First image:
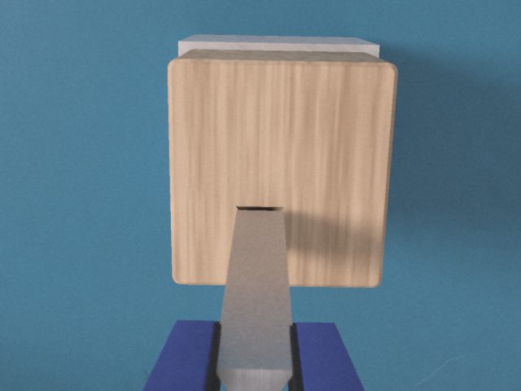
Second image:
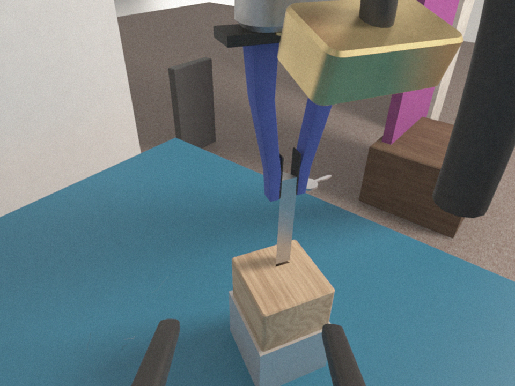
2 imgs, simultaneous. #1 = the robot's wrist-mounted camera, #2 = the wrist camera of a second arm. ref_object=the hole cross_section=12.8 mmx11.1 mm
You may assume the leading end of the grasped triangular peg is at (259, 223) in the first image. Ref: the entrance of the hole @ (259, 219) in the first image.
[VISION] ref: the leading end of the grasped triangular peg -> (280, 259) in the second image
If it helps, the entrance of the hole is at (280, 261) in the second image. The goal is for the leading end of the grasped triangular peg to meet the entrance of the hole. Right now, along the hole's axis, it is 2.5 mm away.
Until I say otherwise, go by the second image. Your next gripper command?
It's lined up and straight, so slide it straight in.
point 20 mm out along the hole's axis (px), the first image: (259, 246)
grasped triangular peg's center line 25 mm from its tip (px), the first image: (258, 259)
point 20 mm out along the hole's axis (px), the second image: (282, 242)
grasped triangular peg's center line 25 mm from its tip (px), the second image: (282, 234)
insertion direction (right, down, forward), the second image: [-0.02, 0.82, 0.57]
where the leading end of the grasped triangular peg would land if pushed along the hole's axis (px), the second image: (280, 261)
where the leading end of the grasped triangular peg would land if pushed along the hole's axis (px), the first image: (259, 220)
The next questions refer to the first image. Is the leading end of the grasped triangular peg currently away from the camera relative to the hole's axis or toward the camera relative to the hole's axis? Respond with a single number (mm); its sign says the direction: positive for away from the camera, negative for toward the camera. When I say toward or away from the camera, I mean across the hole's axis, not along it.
0
